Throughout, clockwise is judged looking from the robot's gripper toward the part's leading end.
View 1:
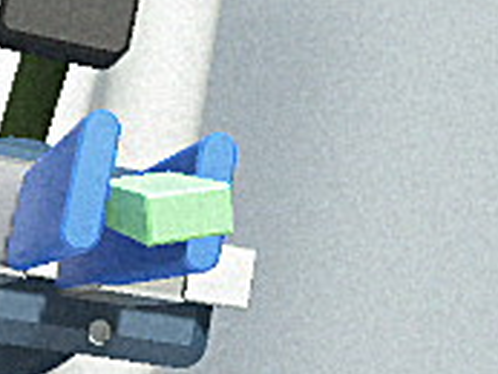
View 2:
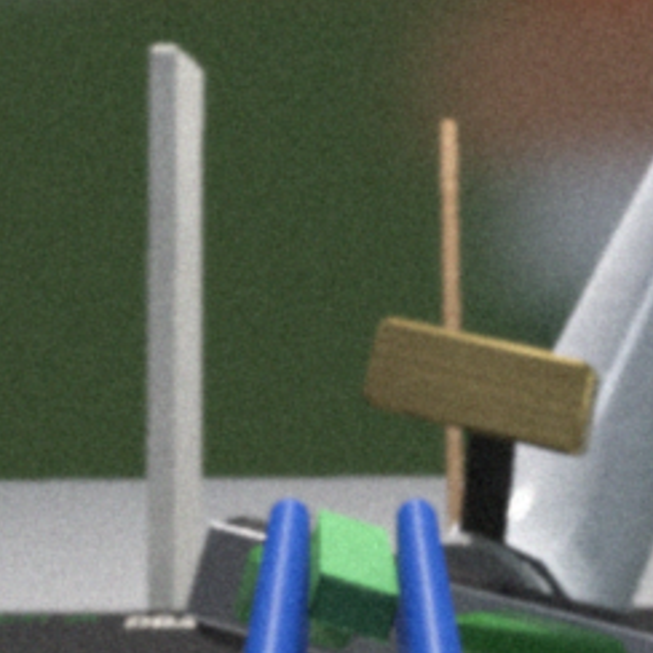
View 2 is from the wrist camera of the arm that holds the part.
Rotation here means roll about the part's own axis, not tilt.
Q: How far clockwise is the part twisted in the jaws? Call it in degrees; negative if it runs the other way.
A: 17
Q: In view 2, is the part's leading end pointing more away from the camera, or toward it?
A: Away
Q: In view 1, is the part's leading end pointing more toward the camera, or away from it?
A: Toward
